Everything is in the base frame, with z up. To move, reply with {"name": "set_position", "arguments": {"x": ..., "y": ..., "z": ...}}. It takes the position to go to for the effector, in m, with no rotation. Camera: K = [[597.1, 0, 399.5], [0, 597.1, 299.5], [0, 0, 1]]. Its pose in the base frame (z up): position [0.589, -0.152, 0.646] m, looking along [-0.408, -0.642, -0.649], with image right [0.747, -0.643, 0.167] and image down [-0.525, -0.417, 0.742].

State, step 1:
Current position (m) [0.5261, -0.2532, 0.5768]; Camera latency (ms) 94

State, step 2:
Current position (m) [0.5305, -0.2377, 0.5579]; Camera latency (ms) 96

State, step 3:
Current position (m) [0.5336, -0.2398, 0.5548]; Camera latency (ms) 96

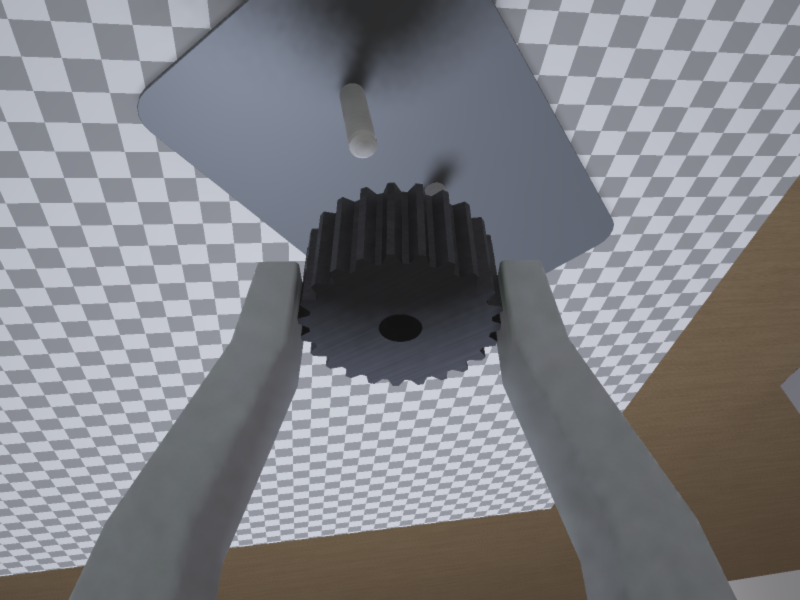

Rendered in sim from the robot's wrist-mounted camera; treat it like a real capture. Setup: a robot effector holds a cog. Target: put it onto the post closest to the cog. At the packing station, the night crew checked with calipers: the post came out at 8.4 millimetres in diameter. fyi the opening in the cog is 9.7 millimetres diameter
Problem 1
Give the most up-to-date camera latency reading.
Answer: 96 ms

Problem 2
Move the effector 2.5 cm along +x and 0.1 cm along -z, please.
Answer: {"name": "set_position", "arguments": {"x": 0.5586, "y": -0.2398, "z": 0.5538}}

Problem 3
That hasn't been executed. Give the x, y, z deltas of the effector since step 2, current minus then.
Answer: [0.0031, -0.0021, -0.0031]

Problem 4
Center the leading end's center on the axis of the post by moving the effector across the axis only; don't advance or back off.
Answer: {"name": "set_position", "arguments": {"x": 0.5319, "y": -0.2372, "z": 0.5548}}
